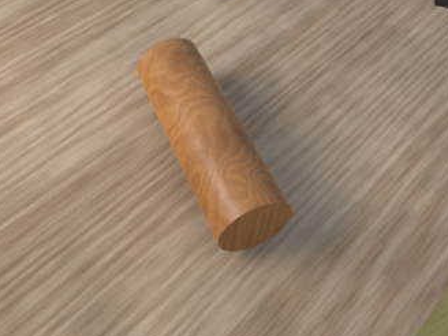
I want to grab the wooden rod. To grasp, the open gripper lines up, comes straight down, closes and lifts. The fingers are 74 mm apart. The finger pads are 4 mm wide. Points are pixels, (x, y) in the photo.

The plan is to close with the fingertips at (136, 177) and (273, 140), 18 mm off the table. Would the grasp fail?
No.
